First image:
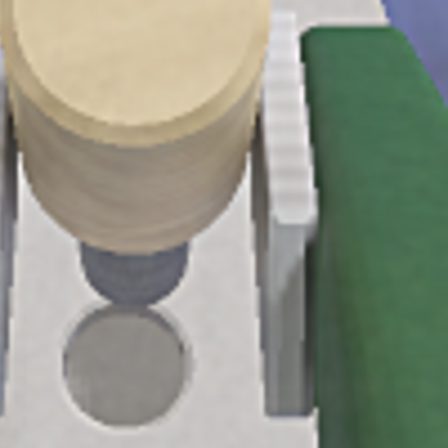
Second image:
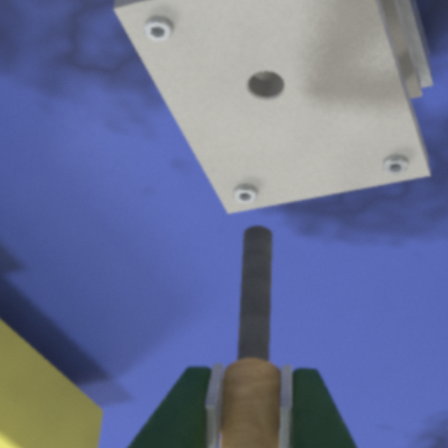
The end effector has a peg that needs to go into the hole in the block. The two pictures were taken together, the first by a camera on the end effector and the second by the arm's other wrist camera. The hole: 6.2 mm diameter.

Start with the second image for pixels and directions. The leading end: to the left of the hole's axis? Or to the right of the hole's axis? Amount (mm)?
0.5 mm left

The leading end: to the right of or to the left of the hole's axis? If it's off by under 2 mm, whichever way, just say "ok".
ok
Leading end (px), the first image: (134, 254)
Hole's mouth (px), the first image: (124, 364)
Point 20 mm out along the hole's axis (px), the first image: (123, 304)
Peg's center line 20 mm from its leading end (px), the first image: (134, 161)
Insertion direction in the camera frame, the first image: [0.00, 0.31, 0.95]
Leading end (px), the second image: (258, 233)
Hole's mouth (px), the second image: (266, 85)
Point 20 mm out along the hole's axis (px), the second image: (263, 173)
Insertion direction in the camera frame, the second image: [0.03, -0.76, 0.65]
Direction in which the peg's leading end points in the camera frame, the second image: [0.03, -0.76, 0.65]
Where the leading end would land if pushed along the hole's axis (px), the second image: (263, 87)
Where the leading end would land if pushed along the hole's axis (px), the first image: (134, 357)
